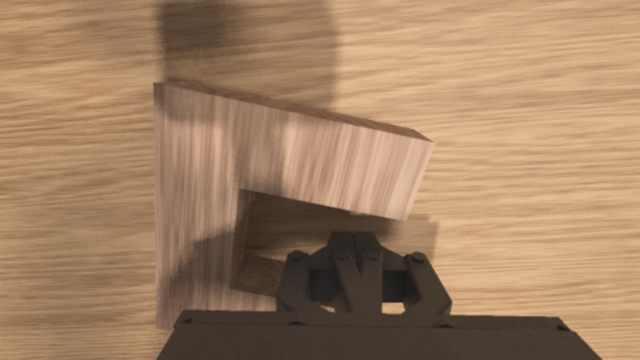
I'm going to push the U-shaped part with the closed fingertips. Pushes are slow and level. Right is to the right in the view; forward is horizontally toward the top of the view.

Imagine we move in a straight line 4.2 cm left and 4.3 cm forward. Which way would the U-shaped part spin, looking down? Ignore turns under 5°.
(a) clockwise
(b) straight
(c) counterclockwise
c
